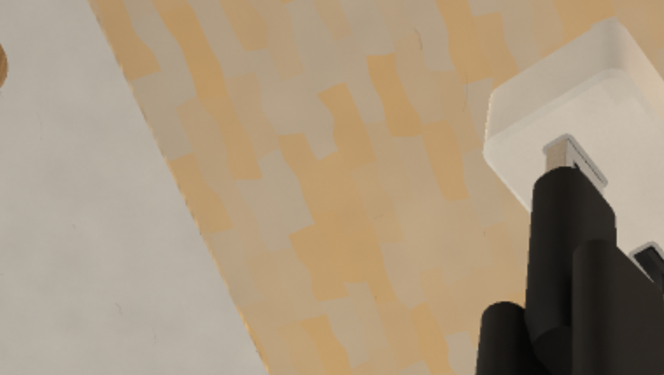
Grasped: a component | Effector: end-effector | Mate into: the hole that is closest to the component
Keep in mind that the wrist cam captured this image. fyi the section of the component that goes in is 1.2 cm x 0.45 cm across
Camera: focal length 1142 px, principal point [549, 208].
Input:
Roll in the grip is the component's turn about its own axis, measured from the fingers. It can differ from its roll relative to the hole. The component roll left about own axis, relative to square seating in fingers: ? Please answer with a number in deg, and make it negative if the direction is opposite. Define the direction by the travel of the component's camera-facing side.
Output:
-6
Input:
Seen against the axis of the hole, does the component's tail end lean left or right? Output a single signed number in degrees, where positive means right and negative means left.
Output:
0
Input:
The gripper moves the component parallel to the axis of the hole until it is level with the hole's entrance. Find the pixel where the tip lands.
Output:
[575, 133]
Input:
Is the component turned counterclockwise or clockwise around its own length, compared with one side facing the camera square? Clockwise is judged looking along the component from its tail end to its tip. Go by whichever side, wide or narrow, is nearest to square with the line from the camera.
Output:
counterclockwise
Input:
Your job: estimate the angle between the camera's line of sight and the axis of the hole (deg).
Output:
32
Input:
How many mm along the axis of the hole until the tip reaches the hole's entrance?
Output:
12.0 mm
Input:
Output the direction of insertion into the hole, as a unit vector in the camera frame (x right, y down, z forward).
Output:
[0.02, -0.56, 0.83]
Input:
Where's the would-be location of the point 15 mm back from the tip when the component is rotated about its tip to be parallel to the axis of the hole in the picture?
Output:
[574, 213]
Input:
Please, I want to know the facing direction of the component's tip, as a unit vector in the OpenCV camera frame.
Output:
[0.02, -0.56, 0.83]
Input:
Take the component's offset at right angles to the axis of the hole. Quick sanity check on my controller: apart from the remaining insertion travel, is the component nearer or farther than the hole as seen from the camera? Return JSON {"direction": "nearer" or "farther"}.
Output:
{"direction": "nearer"}
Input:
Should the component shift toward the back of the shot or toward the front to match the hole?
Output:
Toward the back
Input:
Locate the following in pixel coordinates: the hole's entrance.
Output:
[575, 166]
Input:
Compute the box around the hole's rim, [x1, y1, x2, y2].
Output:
[547, 137, 603, 194]
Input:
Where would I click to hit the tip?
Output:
[575, 166]
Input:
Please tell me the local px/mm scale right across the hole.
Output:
5.2
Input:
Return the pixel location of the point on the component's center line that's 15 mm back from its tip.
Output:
[574, 213]
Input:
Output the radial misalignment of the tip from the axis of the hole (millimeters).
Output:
7.4
